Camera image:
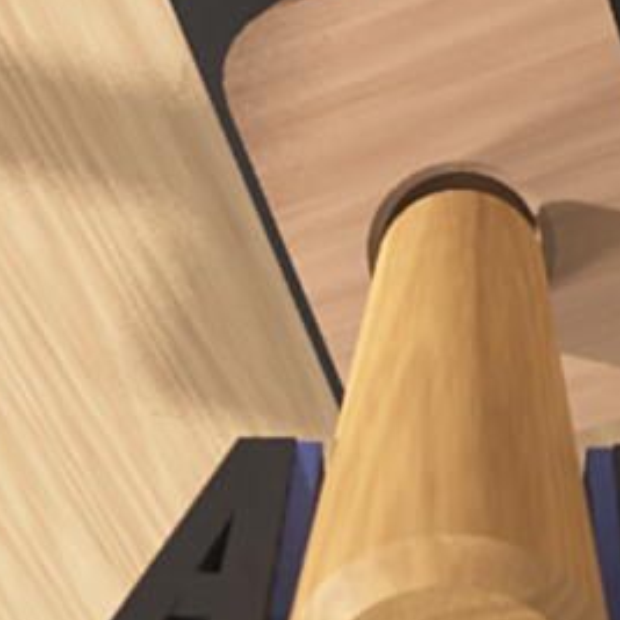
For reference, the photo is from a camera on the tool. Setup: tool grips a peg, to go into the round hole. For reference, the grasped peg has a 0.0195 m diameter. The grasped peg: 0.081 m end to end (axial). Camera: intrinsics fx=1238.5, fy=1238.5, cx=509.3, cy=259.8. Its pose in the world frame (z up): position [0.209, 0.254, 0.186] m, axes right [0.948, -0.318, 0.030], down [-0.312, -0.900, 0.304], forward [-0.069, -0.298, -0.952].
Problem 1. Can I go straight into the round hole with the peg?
Yes. It's lined up and straight, so slide it straight in.

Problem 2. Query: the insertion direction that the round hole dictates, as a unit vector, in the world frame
[0.00, 0.00, -1.00]

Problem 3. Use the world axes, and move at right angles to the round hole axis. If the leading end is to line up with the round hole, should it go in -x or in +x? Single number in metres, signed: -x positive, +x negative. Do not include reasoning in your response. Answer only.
0.0000

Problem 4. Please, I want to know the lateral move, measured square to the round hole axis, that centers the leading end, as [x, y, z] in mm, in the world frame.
[0.0, 0.0, 0.0]

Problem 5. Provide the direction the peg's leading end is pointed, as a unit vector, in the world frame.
[0.00, 0.00, -1.00]

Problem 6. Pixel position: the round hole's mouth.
[461, 253]

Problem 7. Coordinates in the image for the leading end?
[461, 265]

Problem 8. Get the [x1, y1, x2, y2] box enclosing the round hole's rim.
[380, 174, 541, 328]

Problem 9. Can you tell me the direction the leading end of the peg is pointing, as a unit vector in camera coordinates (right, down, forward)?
[-0.03, -0.30, 0.95]

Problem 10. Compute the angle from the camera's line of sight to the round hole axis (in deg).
17.4

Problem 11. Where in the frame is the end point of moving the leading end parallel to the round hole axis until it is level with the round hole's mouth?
[461, 253]
